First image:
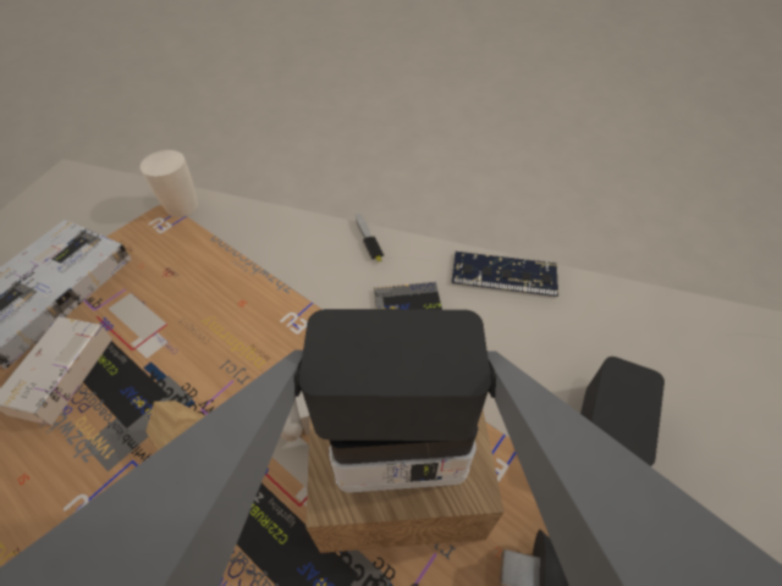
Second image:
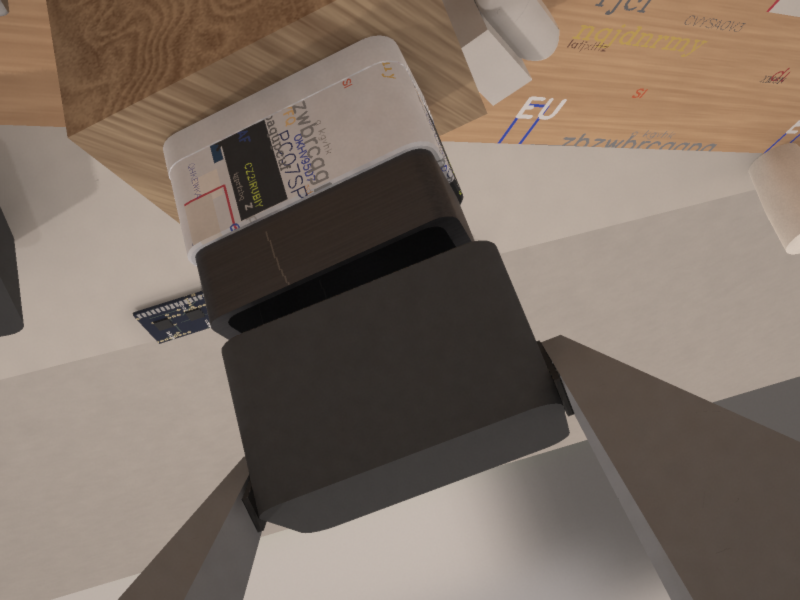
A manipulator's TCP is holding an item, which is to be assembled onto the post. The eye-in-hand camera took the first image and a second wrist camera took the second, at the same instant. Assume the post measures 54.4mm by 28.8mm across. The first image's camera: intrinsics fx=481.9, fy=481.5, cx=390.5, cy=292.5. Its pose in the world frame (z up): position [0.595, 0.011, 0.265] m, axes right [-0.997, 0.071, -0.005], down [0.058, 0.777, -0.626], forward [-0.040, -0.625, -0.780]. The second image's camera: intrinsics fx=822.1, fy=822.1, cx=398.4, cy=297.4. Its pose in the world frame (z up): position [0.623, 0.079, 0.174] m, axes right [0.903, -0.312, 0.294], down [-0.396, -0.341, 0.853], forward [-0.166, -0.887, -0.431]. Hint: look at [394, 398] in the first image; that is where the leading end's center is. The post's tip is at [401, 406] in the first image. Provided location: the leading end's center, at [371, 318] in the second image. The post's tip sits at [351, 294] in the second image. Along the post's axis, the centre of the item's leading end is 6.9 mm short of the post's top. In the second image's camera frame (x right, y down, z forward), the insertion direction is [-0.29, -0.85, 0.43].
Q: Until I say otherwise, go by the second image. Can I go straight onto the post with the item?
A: Not yet. Roll the item 4.5° counterclockwise, as seen from its tail end. Move the item 2.4 mm left and 0.5 mm to the far side. Then slide it straight on.
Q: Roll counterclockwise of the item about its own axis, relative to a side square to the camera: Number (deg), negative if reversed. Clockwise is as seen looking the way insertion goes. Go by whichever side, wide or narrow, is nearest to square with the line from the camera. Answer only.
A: 8.6
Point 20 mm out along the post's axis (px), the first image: [402, 381]
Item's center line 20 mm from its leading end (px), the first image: [394, 371]
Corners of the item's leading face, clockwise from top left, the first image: [320, 361], [469, 361], [477, 441], [311, 440]
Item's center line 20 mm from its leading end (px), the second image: [400, 408]
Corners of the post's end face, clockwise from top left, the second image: [202, 324], [453, 210], [487, 267], [268, 363]
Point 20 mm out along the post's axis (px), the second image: [378, 380]
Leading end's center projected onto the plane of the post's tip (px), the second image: [362, 290]
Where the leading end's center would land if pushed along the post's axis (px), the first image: [394, 407]
